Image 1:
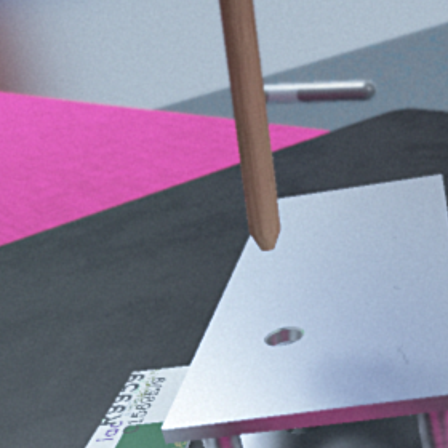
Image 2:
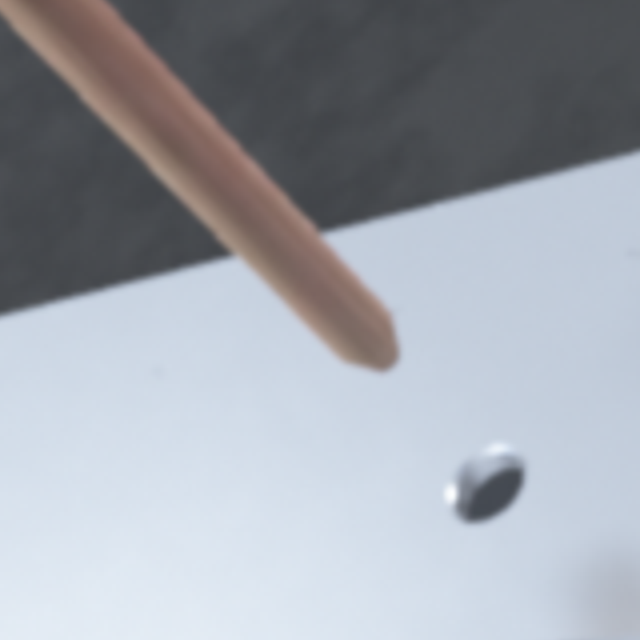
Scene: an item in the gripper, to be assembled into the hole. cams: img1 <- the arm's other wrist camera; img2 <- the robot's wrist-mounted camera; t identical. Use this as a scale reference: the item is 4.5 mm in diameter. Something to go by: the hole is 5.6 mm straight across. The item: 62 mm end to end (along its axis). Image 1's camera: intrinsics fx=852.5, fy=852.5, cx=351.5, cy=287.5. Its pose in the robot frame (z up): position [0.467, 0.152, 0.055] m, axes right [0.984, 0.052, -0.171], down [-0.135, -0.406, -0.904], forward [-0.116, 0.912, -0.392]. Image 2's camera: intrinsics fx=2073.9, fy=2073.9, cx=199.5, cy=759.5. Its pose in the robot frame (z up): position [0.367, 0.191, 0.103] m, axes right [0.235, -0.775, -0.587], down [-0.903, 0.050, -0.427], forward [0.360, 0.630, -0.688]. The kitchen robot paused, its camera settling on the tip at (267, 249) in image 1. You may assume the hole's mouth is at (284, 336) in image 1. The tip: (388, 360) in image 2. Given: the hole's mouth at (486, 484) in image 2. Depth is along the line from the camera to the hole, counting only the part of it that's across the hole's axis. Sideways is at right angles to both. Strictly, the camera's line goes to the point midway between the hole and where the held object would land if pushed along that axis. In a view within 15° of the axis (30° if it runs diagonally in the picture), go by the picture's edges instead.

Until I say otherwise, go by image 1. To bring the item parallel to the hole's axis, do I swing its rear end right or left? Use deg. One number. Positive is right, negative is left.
-5.3
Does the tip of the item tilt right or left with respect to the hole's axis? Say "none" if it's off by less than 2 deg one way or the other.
Left
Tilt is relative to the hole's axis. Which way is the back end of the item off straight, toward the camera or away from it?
Away from the camera, by 3.7°.
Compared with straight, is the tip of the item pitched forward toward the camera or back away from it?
The tip is pitched forward toward the camera.
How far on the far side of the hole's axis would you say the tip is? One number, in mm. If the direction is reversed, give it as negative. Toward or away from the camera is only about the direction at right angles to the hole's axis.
-0.8
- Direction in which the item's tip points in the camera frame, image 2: [0.63, 0.49, 0.60]
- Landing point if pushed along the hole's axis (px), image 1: (287, 337)
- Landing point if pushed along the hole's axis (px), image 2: (496, 475)
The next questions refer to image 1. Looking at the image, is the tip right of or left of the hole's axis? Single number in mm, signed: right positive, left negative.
0.5
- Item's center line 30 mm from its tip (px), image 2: (80, 35)
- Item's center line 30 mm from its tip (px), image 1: (239, 30)
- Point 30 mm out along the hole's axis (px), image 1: (239, 142)
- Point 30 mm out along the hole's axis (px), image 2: (239, 223)
